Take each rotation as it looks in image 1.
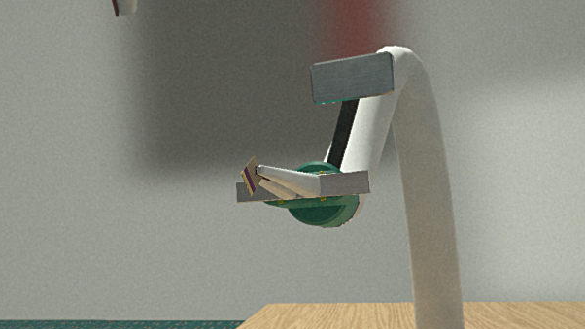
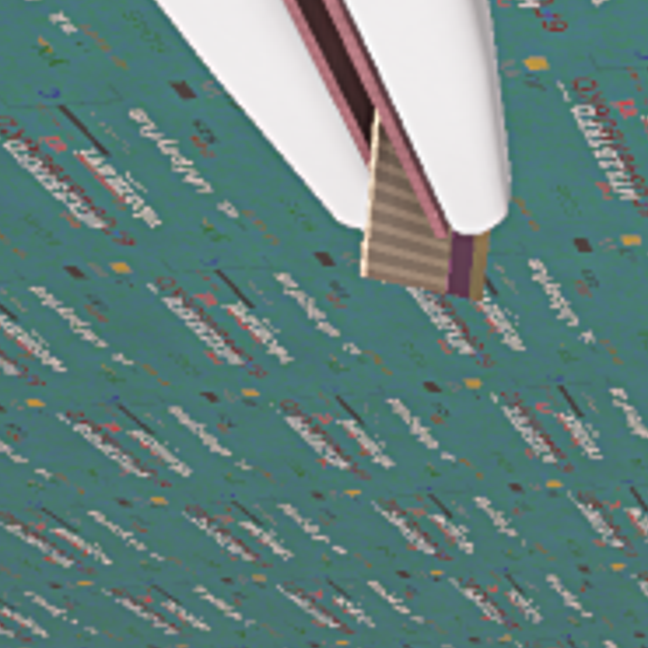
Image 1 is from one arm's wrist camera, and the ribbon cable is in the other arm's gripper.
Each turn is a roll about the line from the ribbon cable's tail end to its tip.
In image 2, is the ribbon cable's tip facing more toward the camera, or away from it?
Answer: away
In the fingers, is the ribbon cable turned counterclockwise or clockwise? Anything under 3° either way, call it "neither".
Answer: counterclockwise
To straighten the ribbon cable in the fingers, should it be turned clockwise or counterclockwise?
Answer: clockwise
